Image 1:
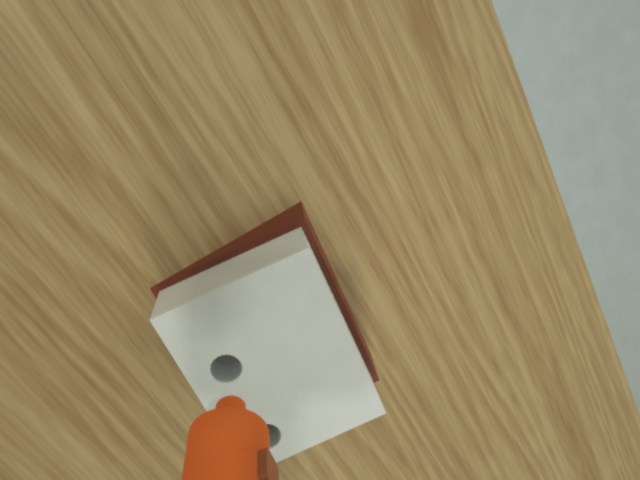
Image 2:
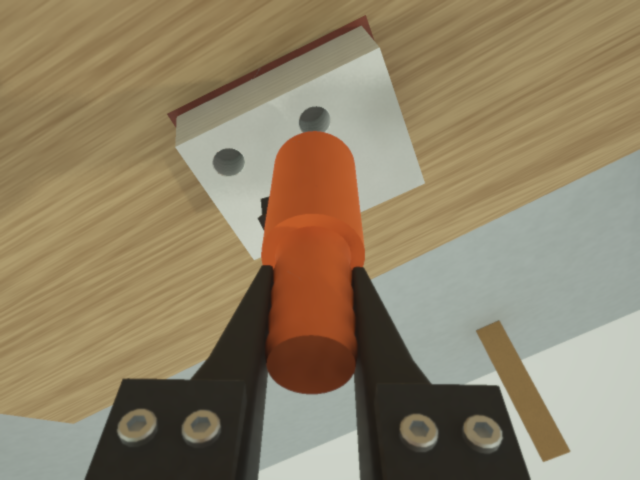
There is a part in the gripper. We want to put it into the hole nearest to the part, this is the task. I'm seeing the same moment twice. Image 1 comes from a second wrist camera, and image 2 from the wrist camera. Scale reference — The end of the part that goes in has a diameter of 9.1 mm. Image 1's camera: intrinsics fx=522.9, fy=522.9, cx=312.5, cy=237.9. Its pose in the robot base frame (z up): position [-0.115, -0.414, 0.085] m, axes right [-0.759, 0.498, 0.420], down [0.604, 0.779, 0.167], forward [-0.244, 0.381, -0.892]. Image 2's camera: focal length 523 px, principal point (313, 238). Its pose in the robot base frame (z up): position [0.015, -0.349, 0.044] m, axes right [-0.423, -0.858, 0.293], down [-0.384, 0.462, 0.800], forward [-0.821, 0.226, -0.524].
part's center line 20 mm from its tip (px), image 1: (227, 462)
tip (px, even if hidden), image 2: (314, 151)
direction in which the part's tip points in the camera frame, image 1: [-0.09, -0.49, 0.87]
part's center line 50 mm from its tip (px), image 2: (313, 252)
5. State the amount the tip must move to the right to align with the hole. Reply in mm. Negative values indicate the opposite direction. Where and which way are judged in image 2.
3
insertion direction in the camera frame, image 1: [-0.13, -0.32, 0.94]
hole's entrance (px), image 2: (314, 121)
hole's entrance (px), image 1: (226, 368)
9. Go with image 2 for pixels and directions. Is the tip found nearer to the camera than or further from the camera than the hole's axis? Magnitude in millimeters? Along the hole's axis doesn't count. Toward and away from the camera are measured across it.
further, 1 mm
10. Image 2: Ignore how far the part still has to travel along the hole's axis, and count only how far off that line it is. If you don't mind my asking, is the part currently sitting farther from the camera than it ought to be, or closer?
farther
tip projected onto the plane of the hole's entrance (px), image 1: (231, 376)
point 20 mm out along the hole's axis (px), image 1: (224, 406)
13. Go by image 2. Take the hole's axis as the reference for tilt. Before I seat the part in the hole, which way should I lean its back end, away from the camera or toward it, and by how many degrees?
Away from the camera, by 6 degrees.
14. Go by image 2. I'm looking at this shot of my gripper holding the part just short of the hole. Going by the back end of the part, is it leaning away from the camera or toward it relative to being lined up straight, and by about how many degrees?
Toward the camera, 6°
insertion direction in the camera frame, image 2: [-0.18, -0.61, 0.77]
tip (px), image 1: (231, 405)
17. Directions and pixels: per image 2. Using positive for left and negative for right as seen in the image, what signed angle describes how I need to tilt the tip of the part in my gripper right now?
9°
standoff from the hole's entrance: 16 mm
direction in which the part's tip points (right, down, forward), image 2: [0.01, -0.59, 0.81]
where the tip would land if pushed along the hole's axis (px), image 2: (306, 127)
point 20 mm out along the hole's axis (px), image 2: (327, 151)
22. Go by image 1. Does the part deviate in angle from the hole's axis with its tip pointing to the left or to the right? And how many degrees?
right, 2°
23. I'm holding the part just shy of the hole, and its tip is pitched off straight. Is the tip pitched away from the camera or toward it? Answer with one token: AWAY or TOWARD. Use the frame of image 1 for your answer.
TOWARD
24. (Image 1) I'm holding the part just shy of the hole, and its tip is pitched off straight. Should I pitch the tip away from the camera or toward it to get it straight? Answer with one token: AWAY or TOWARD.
AWAY
